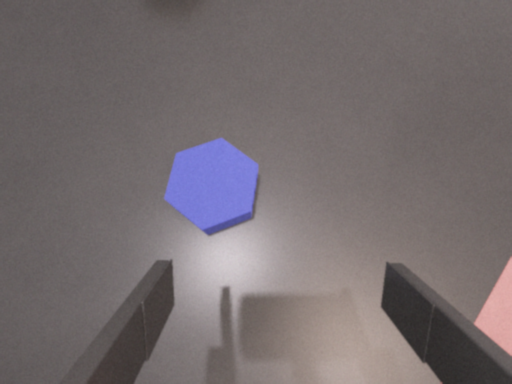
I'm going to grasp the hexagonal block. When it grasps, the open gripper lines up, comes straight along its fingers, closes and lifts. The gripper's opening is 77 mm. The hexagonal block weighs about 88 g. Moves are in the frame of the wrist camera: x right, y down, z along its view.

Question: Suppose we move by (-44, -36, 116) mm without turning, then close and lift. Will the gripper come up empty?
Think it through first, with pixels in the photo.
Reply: Open fingertips: (164, 188) and (259, 189)
Their height above the table: 21 mm
Way in: clear.
The fingers overlap it by 9 mm from their tips.
Width at the pads: 70 mm
Once gripped, the pads press on it about 5° from head-on.
Weight: about 88 g
Center of mass: (214, 186)
The pads can hold that.
Answer: No.

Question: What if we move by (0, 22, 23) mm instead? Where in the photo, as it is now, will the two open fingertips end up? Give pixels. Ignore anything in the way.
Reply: (189, 314) and (358, 315)

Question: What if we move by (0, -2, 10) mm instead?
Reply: (181, 269) and (371, 271)
